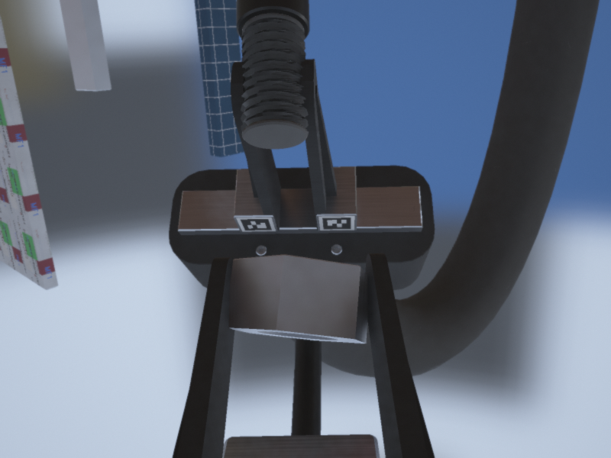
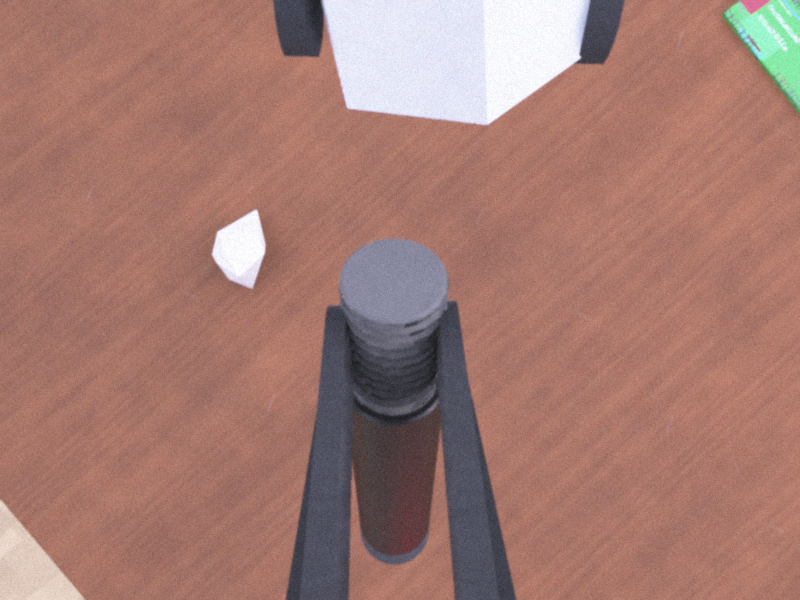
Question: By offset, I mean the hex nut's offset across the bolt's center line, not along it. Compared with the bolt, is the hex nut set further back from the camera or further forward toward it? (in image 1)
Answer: Further forward
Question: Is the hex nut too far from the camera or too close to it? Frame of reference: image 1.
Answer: Too close to the camera, by 9.7 mm.
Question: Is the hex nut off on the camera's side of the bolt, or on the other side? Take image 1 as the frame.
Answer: the camera's side
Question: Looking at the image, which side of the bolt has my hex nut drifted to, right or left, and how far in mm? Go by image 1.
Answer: Right, 7.3 mm
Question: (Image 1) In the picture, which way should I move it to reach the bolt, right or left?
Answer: left
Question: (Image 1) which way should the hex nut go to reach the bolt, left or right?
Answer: left
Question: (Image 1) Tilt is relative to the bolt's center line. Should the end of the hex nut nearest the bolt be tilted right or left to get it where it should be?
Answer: left
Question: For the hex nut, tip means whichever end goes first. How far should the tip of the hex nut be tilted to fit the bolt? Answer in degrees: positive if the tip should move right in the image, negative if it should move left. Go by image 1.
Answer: -7°
